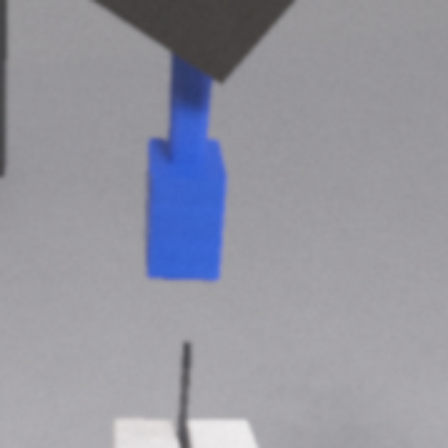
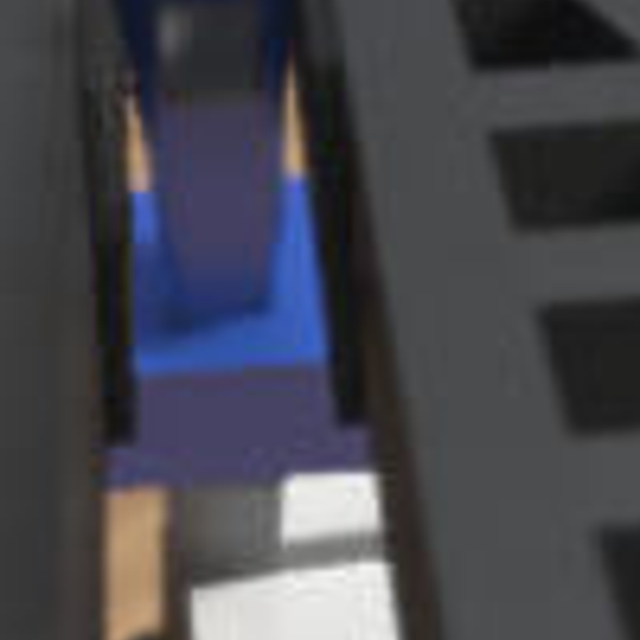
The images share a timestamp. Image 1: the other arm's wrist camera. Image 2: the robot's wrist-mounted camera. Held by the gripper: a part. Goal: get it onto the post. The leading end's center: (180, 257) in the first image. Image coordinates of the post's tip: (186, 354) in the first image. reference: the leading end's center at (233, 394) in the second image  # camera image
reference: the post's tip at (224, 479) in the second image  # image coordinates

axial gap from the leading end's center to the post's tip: 12 mm
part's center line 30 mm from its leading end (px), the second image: (207, 35)
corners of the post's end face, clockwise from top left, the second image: (163, 468), (286, 468), (286, 489), (163, 489)
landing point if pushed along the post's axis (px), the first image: (174, 354)
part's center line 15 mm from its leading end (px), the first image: (188, 124)
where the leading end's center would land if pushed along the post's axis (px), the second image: (225, 510)
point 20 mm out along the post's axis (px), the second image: (237, 279)
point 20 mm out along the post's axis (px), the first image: (197, 193)
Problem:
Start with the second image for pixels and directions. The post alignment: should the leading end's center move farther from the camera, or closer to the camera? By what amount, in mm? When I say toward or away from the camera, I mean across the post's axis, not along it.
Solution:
farther, 1 mm
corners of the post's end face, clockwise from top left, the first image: (183, 341), (191, 342), (190, 368), (182, 367)
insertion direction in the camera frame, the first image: [0.01, 0.89, 0.46]
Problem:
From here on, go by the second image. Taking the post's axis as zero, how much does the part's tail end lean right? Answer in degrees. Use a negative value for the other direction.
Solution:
-3
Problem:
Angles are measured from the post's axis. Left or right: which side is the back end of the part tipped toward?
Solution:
Left
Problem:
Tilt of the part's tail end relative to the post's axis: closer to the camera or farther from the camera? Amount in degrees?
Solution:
0°
